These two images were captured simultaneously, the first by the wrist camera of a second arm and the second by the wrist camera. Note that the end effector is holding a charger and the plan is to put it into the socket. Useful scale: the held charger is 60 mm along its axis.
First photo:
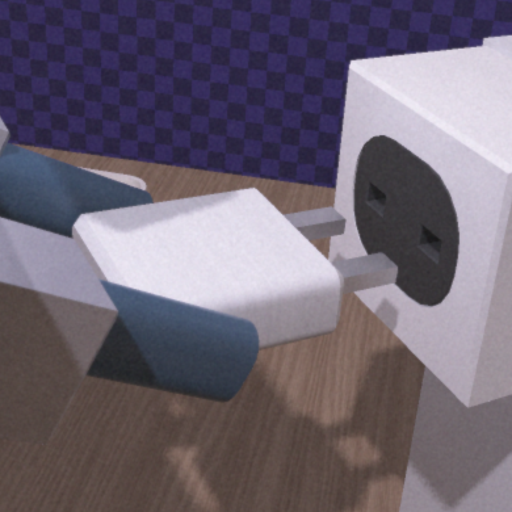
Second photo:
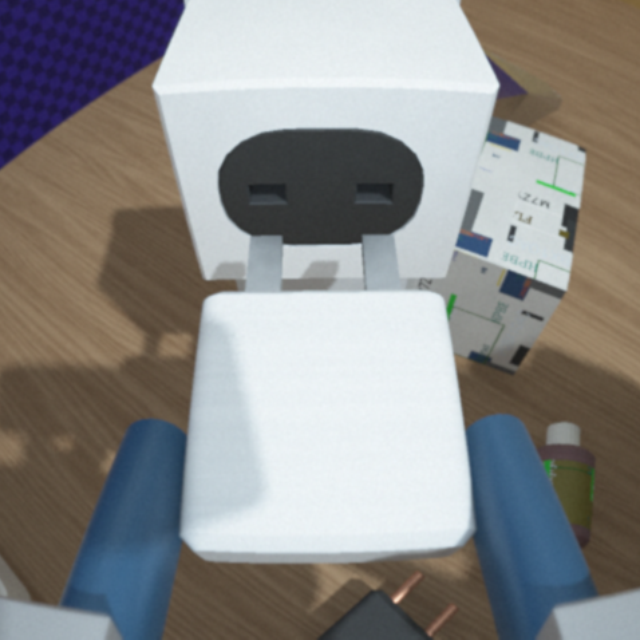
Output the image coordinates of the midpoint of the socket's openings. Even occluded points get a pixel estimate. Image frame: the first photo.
(401, 220)
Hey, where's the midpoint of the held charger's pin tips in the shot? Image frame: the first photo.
(364, 242)
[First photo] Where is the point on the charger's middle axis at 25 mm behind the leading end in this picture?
(263, 261)
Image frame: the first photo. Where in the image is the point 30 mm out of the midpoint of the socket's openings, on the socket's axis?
(282, 243)
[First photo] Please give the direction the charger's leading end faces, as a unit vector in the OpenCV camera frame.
[0.89, -0.16, 0.43]
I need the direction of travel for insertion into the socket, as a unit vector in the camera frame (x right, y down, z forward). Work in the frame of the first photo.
[0.89, -0.17, 0.42]
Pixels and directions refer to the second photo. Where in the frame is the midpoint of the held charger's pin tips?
(322, 240)
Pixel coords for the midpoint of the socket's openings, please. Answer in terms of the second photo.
(321, 193)
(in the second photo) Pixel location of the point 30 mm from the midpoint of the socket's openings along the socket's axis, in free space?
(323, 316)
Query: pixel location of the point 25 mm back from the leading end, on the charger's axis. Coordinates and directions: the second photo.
(324, 349)
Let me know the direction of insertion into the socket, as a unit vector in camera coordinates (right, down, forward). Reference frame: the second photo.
[-0.01, -0.84, 0.55]
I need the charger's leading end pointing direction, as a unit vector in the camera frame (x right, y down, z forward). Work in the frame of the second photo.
[-0.01, -0.83, 0.56]
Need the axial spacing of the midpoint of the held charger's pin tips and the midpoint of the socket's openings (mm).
9.3
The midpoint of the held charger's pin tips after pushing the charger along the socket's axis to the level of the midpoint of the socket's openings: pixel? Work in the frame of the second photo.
(321, 206)
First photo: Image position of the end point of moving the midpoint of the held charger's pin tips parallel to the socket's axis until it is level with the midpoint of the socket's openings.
(399, 235)
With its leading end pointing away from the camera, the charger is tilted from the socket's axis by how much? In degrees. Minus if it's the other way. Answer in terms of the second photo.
0.8
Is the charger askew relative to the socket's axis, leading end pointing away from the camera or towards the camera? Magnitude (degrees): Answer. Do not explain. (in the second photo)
0.8° away
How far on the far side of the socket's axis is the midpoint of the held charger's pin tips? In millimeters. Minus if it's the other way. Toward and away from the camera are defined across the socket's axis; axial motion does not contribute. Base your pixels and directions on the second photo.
3.9
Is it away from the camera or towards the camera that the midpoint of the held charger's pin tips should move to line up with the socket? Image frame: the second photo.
towards
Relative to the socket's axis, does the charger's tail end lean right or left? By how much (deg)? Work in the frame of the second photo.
0.1° right
